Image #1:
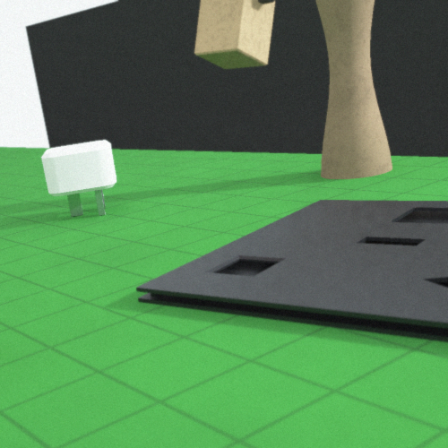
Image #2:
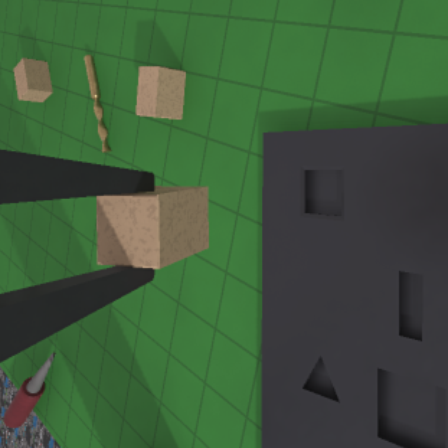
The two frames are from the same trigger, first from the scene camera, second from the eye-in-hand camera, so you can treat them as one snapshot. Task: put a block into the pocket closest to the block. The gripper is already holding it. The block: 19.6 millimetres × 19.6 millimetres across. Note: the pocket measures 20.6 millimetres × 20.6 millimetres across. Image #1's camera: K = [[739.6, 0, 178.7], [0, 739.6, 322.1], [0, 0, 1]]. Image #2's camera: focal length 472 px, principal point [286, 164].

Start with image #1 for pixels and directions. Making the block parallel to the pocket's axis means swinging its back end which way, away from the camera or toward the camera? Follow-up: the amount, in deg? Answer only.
Toward, 17°
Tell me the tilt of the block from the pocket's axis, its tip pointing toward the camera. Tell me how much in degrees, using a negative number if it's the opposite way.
17
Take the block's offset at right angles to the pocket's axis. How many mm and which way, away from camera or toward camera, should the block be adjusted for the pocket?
2.3 mm away from the camera.
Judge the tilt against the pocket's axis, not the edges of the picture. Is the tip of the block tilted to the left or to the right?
The tip is tilted to the left.
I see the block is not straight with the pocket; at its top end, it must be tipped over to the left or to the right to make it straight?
It must be tipped to the left.
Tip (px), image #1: [230, 60]
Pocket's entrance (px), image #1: [245, 265]
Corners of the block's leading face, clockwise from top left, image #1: [196, 55], [237, 50], [264, 65], [225, 69]
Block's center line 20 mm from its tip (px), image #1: [237, 5]
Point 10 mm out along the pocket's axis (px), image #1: [242, 241]
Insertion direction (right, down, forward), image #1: [0.14, 0.93, 0.34]
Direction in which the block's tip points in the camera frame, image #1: [-0.12, 0.99, 0.07]
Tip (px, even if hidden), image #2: [182, 216]
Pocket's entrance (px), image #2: [321, 192]
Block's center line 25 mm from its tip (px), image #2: [136, 227]
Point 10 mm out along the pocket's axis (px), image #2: [308, 193]
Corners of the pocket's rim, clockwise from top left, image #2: [303, 169], [340, 170], [340, 216], [303, 213]
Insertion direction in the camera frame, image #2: [0.63, 0.00, 0.78]
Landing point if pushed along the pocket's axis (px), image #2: [321, 201]
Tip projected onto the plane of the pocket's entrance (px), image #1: [254, 265]
